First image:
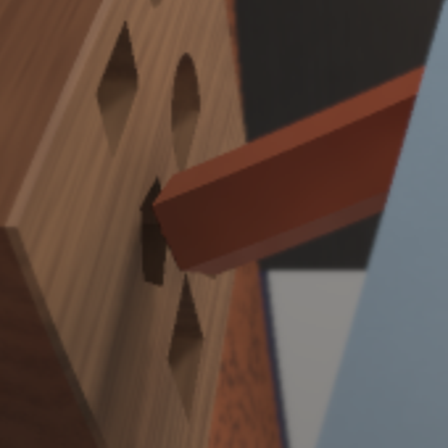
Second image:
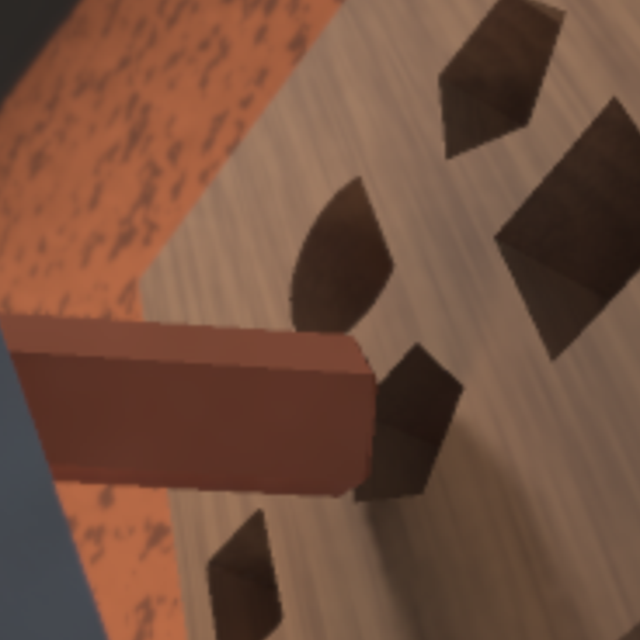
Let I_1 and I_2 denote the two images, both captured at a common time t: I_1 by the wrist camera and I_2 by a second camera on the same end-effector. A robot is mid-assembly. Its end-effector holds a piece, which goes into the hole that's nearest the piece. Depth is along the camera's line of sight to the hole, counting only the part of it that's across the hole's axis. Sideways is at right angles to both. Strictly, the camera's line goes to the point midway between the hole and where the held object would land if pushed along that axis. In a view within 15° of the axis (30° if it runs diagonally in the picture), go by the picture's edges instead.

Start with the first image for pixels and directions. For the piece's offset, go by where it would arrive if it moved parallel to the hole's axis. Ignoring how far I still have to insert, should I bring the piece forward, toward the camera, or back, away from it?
I should bring it back.
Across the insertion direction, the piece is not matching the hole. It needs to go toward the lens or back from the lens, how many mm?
Back from the lens, 1 mm.
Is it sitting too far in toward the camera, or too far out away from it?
Too far in toward the camera
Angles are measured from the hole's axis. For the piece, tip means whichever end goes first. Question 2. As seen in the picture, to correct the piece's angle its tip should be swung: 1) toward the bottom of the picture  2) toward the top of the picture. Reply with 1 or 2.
2
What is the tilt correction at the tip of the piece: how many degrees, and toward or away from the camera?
16.5° toward the camera
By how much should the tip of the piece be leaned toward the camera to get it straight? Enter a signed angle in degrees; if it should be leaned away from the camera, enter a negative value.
16.5°
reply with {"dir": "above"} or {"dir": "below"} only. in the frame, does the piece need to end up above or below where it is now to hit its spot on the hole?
{"dir": "below"}
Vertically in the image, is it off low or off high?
High
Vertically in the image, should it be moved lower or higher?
Lower
